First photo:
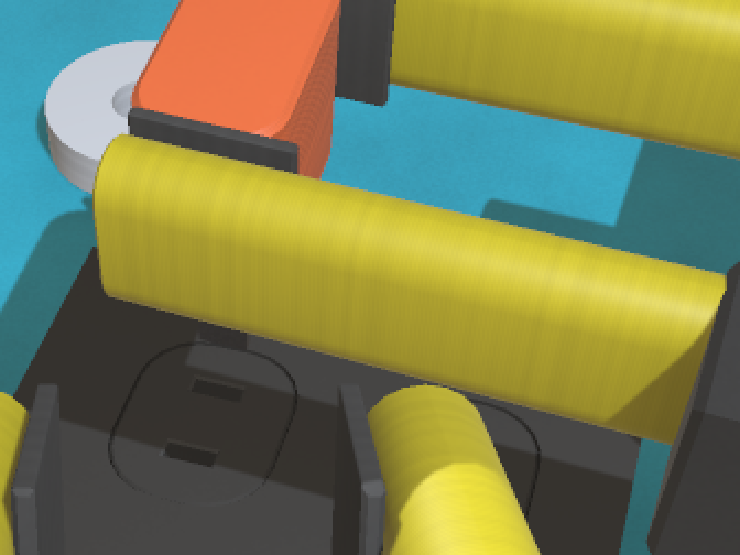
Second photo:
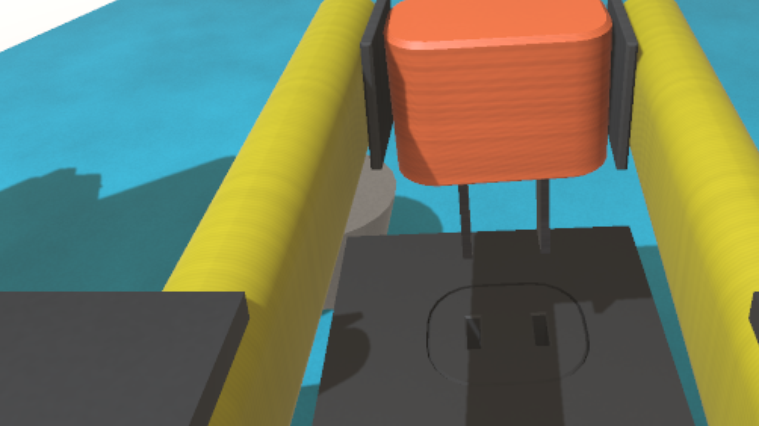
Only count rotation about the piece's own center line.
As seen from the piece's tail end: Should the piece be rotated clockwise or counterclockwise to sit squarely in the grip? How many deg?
Clockwise, 4 degrees
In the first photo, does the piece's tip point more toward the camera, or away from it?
Away
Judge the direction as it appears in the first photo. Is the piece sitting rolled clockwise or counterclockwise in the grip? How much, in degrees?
Counterclockwise, 4 degrees
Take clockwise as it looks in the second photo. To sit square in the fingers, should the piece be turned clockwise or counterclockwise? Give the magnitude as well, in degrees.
Clockwise, 4 degrees
